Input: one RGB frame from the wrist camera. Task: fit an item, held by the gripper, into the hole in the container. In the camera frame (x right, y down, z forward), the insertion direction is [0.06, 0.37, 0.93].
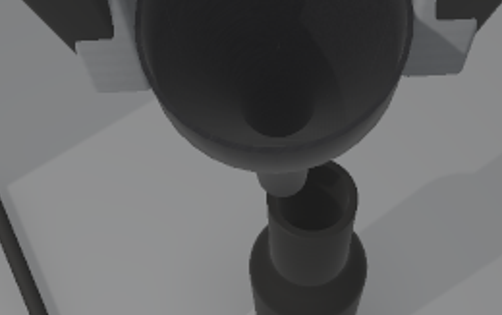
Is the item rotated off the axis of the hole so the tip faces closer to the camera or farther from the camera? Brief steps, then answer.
If it were straight, the item would be seen about 25° from end-on
It's seen about 14° from end-on
Its rear end leans 25 - 14 = 11° closer to the camera, so its tip points farther from the camera
Final answer: Farther

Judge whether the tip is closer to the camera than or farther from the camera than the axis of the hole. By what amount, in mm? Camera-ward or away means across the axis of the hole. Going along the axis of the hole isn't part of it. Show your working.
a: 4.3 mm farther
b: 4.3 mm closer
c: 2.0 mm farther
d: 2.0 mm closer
Tip at (282,172), hole at (312,196)
Gap along the axis ≈ 3.5 mm
Pushed straight in, it lands at (282,179)
Its miss has a component of 17.0 px farther from the camera
Scale that way ≈ 3.95 px/mm
Offset = 17.0 / 3.95 = 4.3 mm
Final answer: a

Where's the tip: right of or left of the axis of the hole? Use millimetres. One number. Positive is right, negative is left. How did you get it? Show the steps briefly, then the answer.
Tip at (282,172), hole at (312,196)
Gap along the axis ≈ 3.5 mm
Pushed straight in, it lands at (282,179)
Its miss has a component of 30.3 px left
Scale that way ≈ 4.34 px/mm
Offset = 30.3 / 4.34 = 7.0 mm
Final answer: -7.0
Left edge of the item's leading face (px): (257,172)
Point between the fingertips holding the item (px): (274,61)
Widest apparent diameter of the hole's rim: 73 px
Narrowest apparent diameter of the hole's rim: 67 px
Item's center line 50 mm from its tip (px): (277,99)
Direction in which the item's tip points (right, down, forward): [0.07, 0.18, 0.98]
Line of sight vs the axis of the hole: 24 degrees
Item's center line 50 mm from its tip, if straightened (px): (278,45)
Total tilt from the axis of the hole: 11 degrees
